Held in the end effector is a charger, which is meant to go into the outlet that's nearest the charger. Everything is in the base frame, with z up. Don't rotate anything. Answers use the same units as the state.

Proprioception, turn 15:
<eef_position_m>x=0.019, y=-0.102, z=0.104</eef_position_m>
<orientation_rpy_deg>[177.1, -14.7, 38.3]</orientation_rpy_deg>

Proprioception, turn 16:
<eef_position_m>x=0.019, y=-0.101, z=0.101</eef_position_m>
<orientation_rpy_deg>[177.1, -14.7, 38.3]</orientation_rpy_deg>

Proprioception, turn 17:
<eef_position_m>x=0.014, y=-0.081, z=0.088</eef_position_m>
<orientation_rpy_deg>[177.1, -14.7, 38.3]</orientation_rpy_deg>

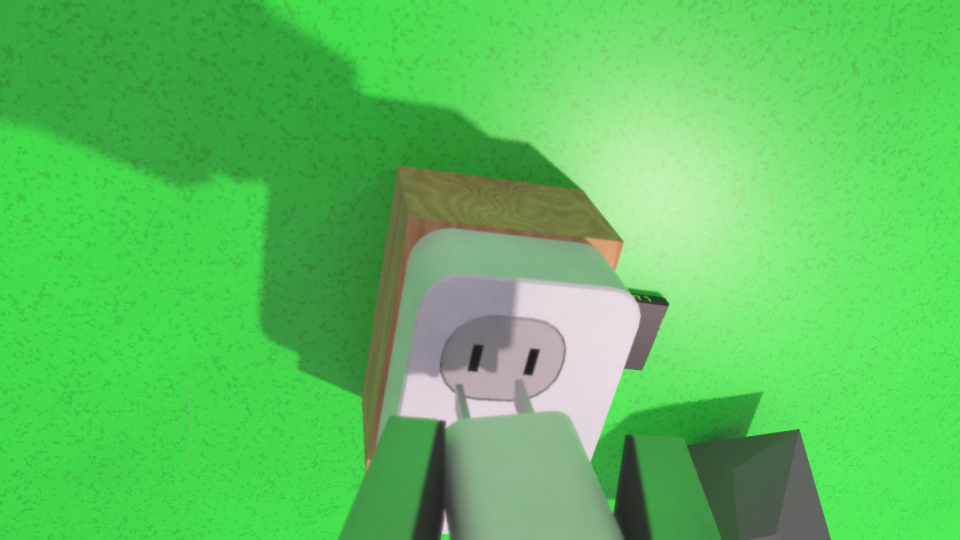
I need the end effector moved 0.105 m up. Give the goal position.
x=0.014, y=-0.081, z=0.193
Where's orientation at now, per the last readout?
[177.1, -14.7, 38.3]
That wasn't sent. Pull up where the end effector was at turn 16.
x=0.019, y=-0.101, z=0.101
